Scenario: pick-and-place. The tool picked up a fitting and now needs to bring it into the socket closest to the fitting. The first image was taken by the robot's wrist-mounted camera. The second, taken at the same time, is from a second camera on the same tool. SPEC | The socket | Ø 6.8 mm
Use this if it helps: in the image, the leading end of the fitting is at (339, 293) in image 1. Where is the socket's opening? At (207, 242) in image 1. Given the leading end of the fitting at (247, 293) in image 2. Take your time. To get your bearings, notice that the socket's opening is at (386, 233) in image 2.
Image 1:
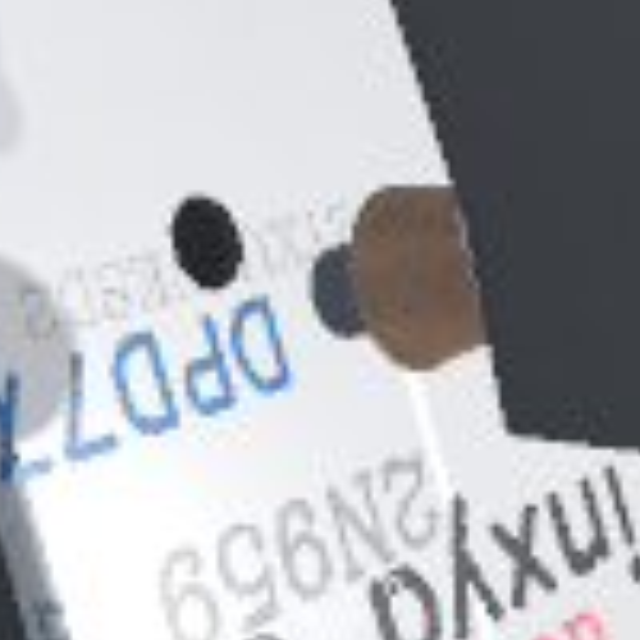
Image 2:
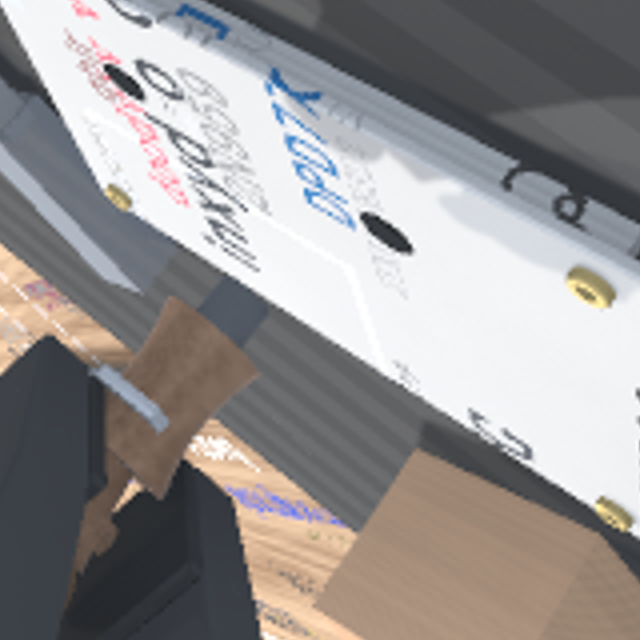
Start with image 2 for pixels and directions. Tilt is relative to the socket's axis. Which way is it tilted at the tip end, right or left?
right
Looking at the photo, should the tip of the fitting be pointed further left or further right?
It should be pointed further left.
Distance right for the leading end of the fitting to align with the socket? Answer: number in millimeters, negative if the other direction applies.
8
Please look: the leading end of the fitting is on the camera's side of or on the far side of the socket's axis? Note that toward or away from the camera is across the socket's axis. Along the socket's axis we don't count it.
camera's side
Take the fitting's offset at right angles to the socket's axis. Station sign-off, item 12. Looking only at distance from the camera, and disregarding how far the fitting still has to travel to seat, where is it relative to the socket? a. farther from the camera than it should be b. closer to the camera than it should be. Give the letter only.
b
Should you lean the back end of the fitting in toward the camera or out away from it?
toward
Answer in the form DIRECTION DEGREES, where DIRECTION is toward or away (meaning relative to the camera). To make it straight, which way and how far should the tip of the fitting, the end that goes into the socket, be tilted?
away 3.5
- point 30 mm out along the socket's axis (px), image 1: (548, 134)
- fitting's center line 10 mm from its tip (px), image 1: (466, 266)
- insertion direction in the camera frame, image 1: [-0.82, 0.24, 0.53]
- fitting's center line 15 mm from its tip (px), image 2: (154, 409)
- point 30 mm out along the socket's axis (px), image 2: (221, 465)
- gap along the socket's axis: 15 mm
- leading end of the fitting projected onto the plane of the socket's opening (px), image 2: (332, 179)
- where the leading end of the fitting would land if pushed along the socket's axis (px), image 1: (168, 342)
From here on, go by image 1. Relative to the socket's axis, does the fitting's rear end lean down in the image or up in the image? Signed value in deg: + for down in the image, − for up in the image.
3.2
